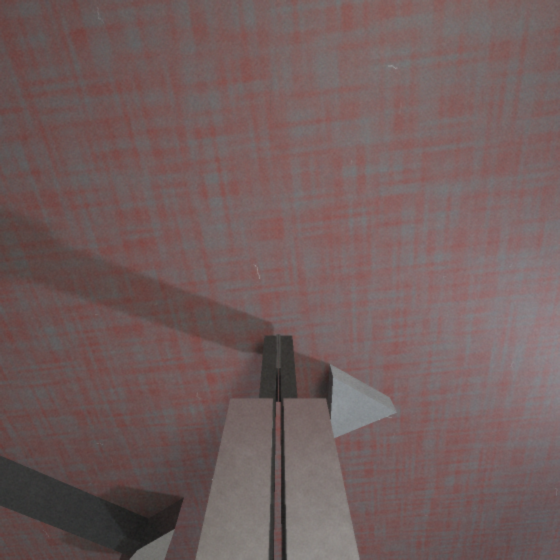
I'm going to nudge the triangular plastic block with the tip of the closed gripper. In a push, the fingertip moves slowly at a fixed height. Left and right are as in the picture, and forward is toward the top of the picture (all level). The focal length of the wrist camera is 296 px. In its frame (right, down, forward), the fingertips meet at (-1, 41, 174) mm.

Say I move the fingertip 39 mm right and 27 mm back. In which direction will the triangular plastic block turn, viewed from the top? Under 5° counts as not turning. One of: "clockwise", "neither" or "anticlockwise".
clockwise

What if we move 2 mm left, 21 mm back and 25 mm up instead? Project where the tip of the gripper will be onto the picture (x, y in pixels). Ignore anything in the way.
(274, 409)

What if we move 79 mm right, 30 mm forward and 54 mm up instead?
(484, 359)

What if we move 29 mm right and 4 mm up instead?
(328, 353)
